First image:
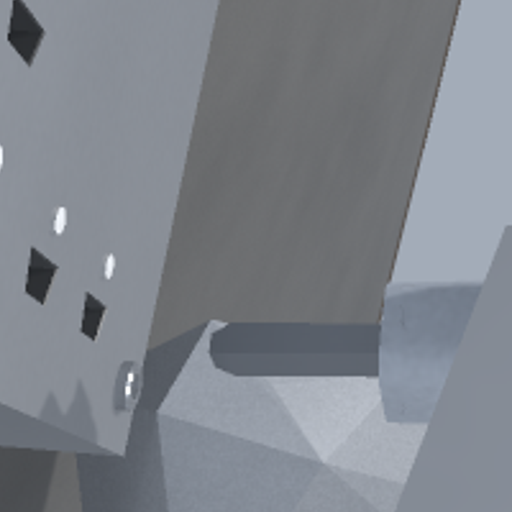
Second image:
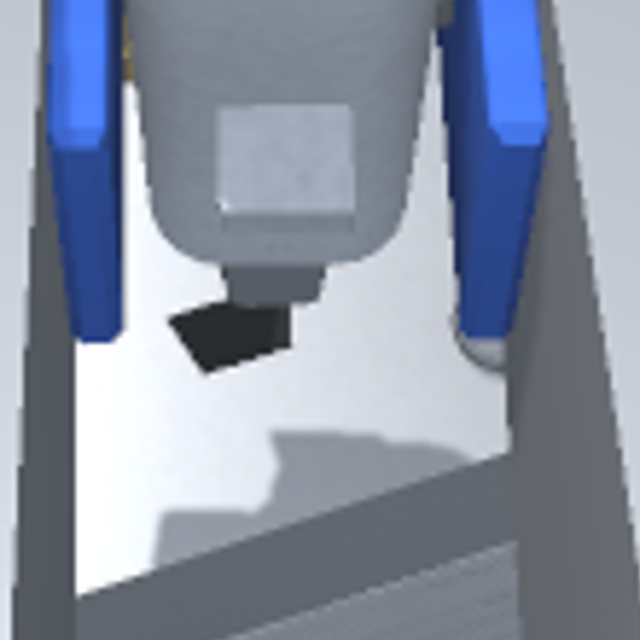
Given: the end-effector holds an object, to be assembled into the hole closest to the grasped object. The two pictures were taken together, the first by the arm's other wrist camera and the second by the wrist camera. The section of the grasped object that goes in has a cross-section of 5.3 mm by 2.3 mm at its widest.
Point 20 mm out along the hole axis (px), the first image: [336, 339]
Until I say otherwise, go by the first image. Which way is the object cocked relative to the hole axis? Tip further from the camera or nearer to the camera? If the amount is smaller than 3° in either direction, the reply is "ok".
ok
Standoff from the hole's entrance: 10 mm
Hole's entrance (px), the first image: [93, 318]
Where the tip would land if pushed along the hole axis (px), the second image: [256, 364]
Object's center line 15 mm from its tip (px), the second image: [276, 143]
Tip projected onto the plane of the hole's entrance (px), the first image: [89, 340]
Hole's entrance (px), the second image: [237, 329]
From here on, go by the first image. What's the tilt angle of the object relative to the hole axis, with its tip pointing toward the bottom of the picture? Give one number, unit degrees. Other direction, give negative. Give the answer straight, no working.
5
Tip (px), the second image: [273, 290]
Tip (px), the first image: [213, 351]
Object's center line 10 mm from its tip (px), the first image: [335, 352]
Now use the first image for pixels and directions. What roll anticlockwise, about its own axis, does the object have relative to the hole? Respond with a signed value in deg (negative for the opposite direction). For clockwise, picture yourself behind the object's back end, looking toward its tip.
-18
